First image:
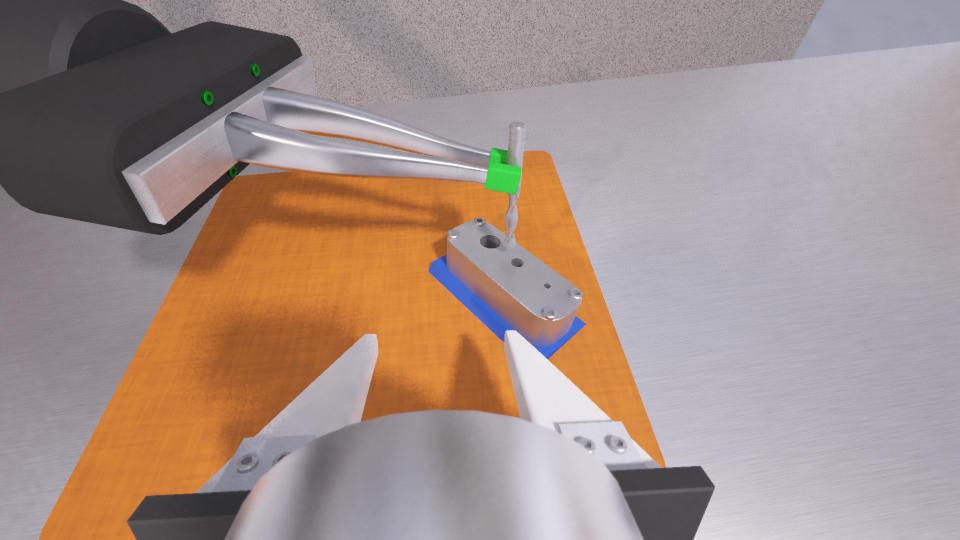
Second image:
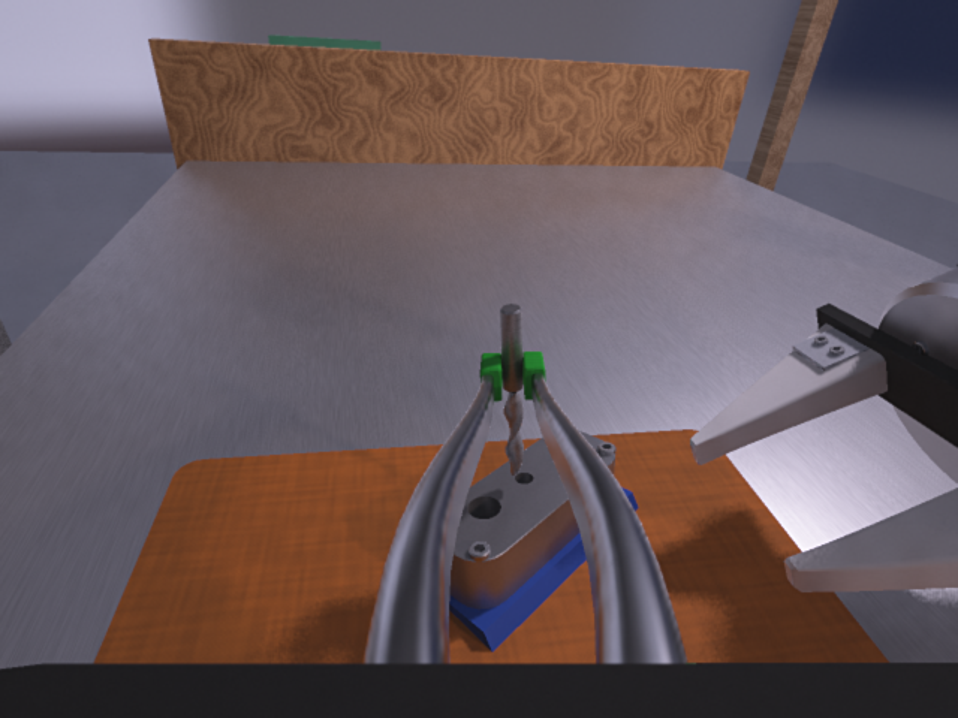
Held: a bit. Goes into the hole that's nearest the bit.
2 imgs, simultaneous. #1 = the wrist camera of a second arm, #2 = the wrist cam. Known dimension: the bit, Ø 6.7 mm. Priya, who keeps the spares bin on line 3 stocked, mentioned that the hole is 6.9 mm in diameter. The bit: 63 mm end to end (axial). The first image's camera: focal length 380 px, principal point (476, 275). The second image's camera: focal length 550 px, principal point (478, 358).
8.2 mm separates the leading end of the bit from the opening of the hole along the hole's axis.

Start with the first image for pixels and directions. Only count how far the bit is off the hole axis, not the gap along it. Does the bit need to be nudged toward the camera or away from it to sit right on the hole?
Toward it

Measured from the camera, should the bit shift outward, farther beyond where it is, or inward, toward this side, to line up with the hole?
Inward

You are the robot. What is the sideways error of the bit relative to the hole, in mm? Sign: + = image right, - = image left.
-6 mm

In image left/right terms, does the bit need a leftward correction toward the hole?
No

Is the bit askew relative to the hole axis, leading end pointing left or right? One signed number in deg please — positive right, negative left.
5
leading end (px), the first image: (509, 245)
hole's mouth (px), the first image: (517, 262)
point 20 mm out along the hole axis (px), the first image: (523, 232)
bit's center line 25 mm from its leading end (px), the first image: (512, 204)
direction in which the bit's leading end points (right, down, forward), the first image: [0.01, 0.71, 0.70]
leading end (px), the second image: (514, 469)
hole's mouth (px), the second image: (524, 478)
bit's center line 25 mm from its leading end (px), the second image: (513, 412)
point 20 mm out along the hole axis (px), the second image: (523, 432)
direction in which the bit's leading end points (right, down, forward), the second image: [0.05, 0.86, 0.51]
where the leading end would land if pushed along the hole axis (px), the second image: (515, 488)
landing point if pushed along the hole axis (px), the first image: (507, 257)

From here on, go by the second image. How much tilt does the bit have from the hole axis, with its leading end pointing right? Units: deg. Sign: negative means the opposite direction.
0
